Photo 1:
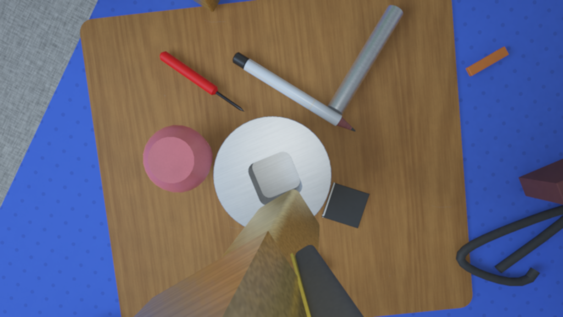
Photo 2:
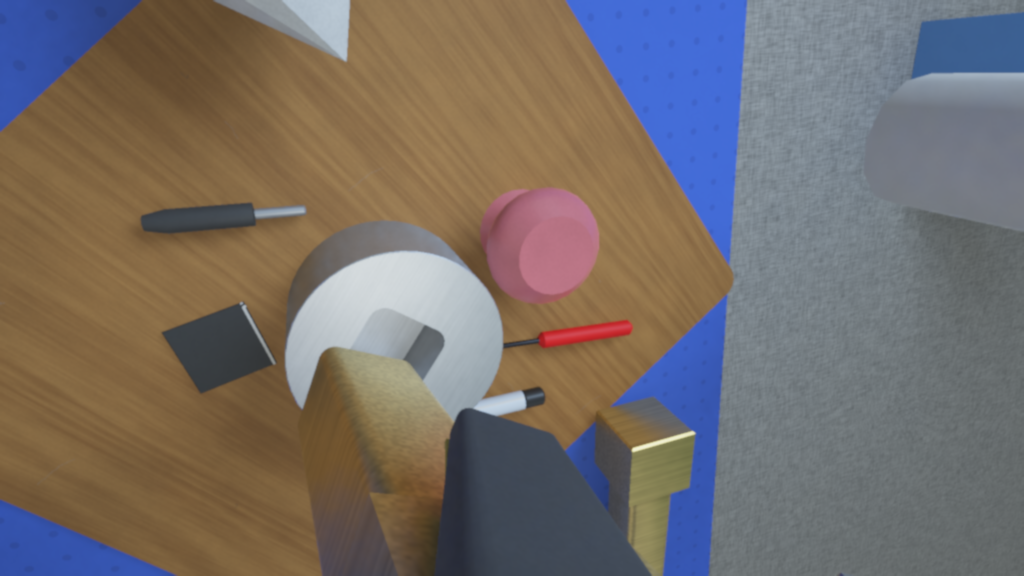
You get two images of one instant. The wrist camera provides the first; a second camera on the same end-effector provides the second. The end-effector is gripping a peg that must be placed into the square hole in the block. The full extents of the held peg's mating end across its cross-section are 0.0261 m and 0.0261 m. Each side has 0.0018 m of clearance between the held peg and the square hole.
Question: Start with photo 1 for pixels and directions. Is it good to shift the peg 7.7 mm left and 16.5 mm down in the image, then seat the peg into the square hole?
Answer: Not yet. That move goes the wrong way. Swing the peg's tail end 8° right and 3° up in the image, pivoting on its leading end. Twist it 10° clockwise, as seen from its tail end. Shift the peg 7.7 mm left and 16.5 mm up in the image. Then guide it straight in.
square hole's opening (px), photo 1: (275,178)
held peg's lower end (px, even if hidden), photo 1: (288,219)
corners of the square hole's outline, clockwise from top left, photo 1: (245,166), (287,148), (305,191), (262,208)
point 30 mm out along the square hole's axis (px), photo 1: (273,185)
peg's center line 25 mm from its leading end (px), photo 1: (281,237)
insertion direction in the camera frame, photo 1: [0.00, -0.06, 1.00]
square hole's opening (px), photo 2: (394,355)
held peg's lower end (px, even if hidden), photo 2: (356,396)
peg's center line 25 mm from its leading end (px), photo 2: (374,437)
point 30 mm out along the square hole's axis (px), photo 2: (409,398)
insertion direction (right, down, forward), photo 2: [-0.34, -0.34, 0.88]
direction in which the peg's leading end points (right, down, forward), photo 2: [-0.42, -0.21, 0.88]
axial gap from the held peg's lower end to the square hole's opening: 38.9 mm
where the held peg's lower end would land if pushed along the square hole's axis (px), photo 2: (345,337)
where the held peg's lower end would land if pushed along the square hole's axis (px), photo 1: (287,203)
